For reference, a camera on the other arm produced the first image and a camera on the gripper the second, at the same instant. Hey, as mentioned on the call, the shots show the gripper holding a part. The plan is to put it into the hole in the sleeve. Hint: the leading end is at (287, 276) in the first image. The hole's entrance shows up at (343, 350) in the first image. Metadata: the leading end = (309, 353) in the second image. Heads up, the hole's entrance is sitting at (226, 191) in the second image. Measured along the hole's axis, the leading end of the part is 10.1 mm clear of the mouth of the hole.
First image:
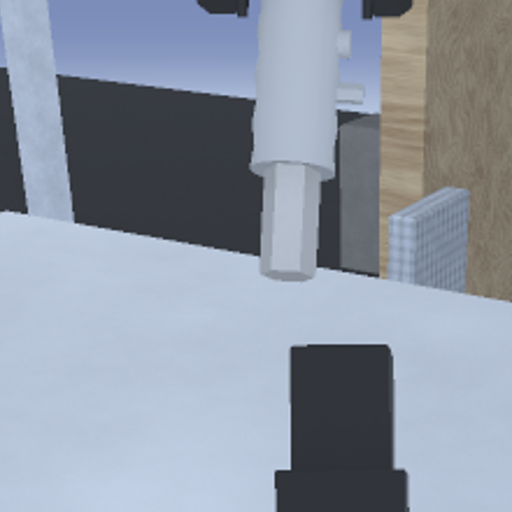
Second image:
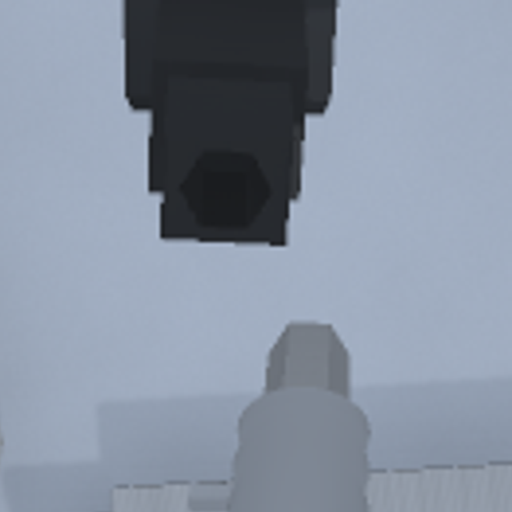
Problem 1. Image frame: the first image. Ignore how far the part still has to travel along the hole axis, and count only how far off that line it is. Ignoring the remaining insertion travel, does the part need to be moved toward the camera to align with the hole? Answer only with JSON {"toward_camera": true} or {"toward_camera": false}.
{"toward_camera": true}
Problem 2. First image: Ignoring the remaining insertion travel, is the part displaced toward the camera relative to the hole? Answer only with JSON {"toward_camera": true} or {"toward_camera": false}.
{"toward_camera": false}
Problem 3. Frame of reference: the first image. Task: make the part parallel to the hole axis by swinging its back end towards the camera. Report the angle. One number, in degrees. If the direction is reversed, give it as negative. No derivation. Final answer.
1
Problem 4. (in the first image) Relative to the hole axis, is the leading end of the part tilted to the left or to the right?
left
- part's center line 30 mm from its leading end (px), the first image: (300, 20)
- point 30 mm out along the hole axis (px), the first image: (340, 73)
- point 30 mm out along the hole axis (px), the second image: (222, 363)
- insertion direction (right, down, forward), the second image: [-0.02, -0.54, 0.84]
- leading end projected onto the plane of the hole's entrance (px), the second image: (306, 298)
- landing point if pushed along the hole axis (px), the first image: (288, 362)
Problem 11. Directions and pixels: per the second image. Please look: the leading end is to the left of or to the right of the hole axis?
right
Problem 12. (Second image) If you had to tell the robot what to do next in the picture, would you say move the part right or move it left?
I'd say move it left.
